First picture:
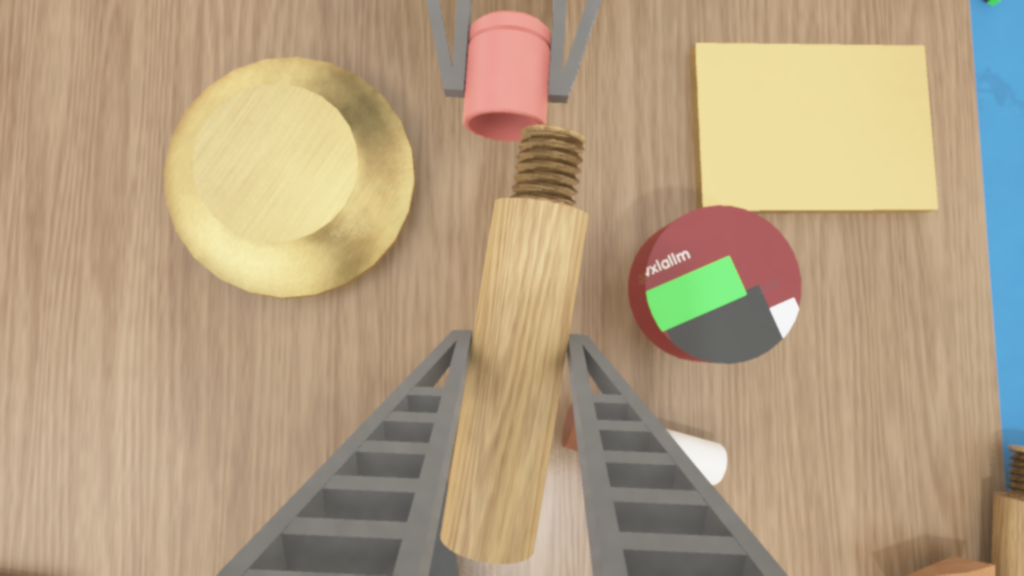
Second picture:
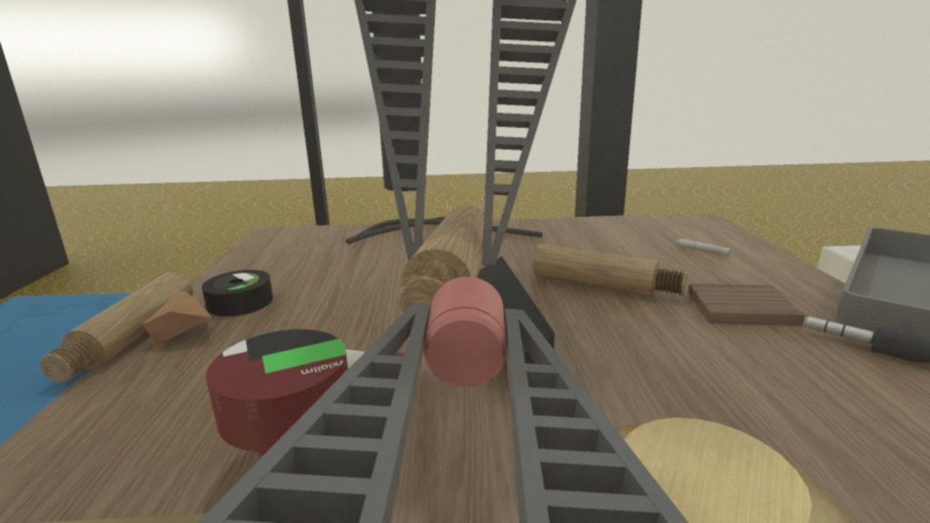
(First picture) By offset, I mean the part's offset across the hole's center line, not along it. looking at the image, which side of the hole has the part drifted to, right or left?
right
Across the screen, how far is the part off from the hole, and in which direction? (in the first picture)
11.8 mm to the right
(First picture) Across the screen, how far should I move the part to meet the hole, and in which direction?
11.8 mm to the left
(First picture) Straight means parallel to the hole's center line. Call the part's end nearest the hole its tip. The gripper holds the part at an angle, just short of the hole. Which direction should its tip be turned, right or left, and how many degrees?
Left, 5.7 degrees
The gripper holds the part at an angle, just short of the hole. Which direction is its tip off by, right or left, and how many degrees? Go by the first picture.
Right, 5.7 degrees
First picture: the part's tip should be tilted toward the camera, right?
no
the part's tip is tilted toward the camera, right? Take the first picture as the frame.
yes
